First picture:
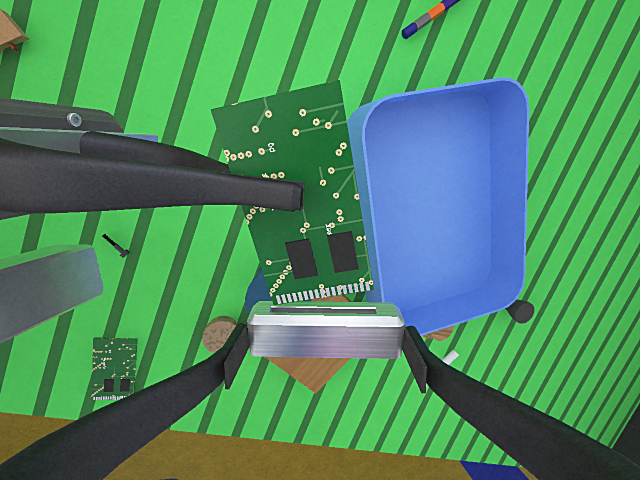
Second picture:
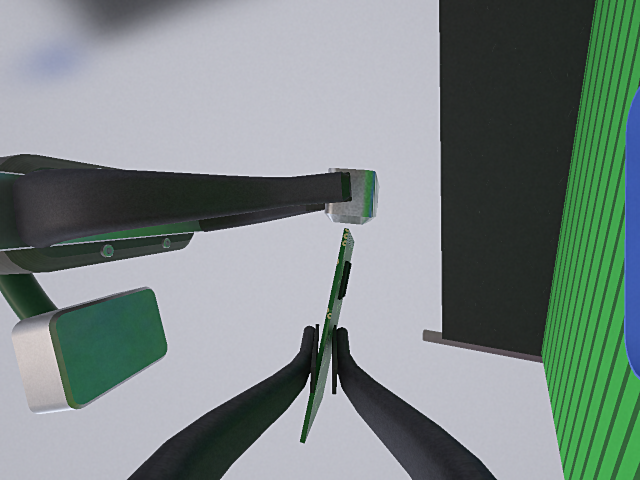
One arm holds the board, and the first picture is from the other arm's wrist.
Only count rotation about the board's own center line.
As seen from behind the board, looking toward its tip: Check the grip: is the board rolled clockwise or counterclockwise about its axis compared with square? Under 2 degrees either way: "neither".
counterclockwise
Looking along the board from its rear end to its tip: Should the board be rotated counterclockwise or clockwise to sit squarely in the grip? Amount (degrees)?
8 degrees clockwise
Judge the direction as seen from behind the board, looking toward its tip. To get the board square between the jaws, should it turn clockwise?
yes
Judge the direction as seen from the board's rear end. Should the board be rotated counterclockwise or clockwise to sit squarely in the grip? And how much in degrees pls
8 degrees clockwise
